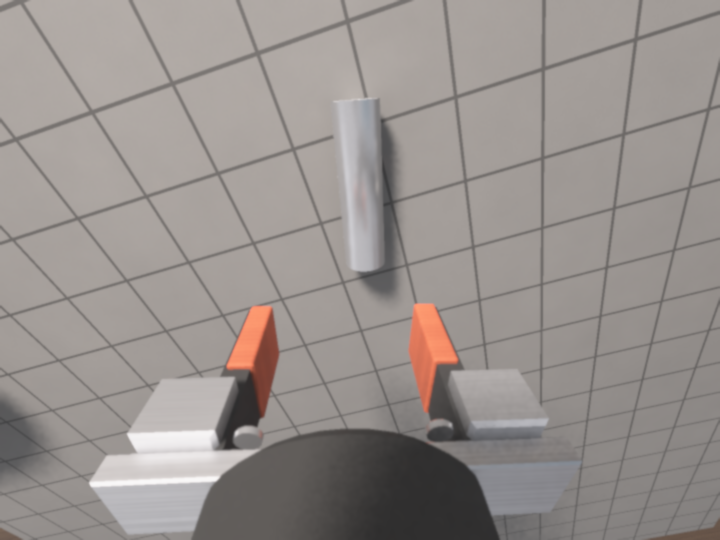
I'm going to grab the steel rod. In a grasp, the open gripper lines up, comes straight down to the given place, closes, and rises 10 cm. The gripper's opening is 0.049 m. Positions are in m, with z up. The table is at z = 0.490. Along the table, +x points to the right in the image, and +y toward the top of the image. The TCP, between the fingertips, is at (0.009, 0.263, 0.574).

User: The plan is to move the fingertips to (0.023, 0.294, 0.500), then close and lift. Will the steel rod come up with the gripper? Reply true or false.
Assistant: true
